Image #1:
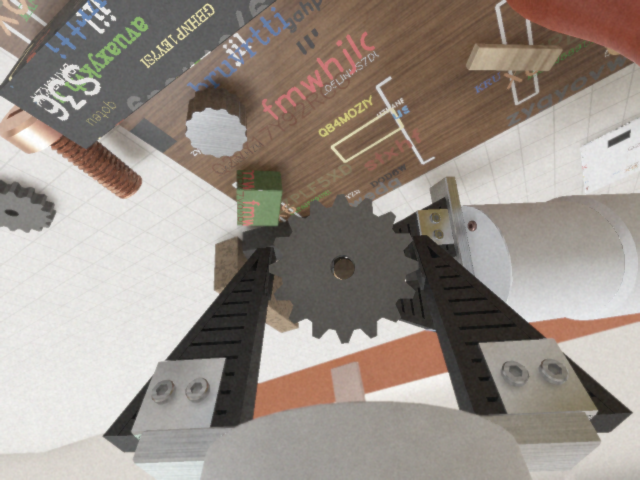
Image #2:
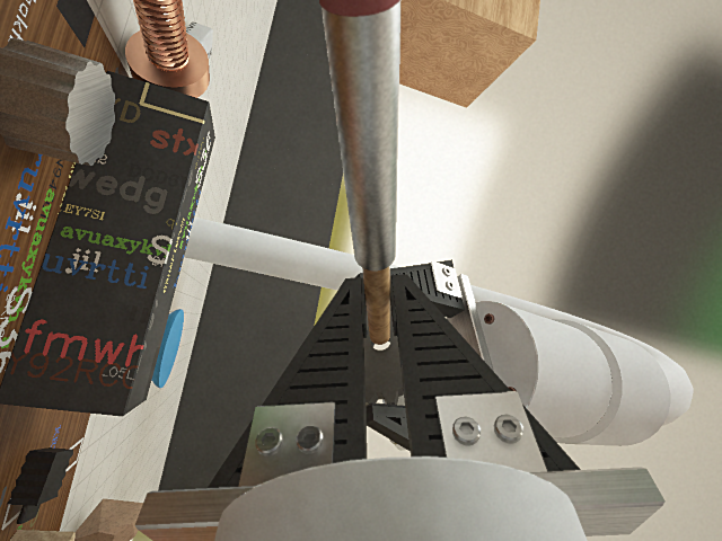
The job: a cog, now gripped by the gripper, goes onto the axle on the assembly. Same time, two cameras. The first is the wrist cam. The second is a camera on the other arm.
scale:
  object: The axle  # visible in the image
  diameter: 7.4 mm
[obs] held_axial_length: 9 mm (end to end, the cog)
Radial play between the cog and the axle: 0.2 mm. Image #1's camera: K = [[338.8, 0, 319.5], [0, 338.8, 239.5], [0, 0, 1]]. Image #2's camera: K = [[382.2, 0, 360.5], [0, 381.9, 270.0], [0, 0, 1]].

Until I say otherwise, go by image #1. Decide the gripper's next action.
Tilt the cog's back end 5° toward the top of the picture, pivoting on its leading end. Shift the cog 0.7 mm to the right. Then push it straight on.
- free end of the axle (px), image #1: (344, 269)
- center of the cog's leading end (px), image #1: (342, 268)
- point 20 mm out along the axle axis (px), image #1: (346, 261)
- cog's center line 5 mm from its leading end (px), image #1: (342, 267)
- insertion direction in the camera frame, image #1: [0.04, 0.20, 0.98]
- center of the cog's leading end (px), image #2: (380, 340)
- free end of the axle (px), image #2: (379, 335)
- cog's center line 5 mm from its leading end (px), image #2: (381, 345)
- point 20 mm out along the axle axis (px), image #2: (381, 356)
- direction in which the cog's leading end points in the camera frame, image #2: [-0.15, -0.53, -0.83]
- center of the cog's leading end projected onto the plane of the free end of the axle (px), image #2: (380, 333)
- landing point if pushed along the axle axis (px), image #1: (342, 269)
